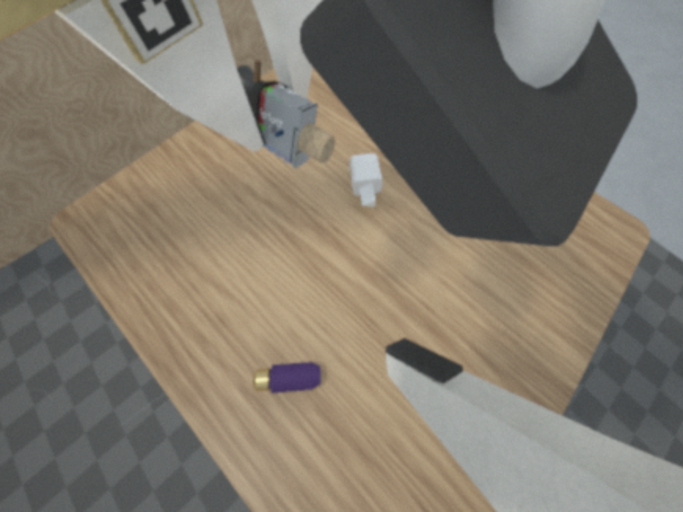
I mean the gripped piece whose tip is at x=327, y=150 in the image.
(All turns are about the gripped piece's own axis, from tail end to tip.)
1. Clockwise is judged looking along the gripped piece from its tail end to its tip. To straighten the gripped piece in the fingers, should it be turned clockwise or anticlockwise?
clockwise
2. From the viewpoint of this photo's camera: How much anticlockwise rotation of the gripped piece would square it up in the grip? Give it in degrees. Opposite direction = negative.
+24
